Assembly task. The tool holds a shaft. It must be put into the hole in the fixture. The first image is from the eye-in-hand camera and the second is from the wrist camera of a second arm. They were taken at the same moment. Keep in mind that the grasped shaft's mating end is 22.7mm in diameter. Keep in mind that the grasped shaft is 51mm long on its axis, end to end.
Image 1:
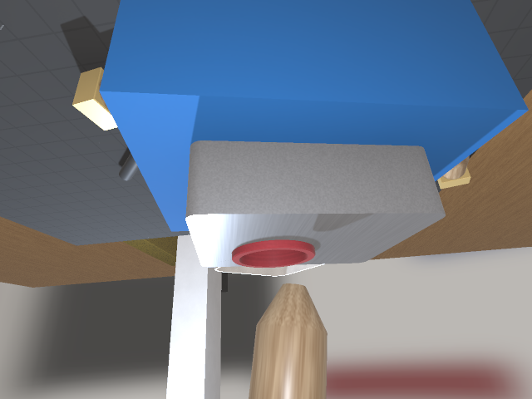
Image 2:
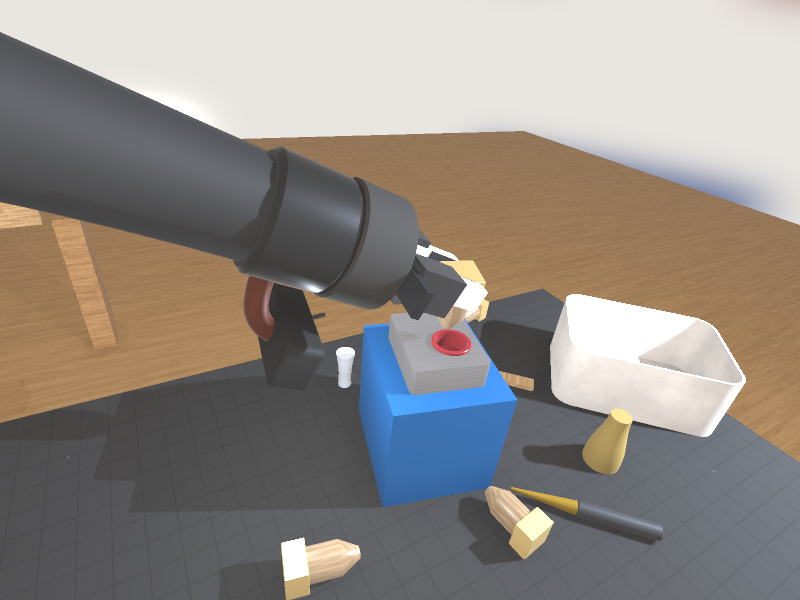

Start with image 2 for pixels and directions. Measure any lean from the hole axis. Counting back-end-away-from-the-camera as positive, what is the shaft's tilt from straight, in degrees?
-8 degrees
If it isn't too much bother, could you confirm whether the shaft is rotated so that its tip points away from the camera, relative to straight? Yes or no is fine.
Yes
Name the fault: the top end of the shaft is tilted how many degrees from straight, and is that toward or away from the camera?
8 degrees toward the camera
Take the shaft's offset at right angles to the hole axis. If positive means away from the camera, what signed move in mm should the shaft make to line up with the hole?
-3.8 mm
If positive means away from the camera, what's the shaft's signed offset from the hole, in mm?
+3.8 mm
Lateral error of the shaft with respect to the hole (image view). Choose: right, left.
Left
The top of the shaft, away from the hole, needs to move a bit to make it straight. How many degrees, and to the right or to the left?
5° to the left
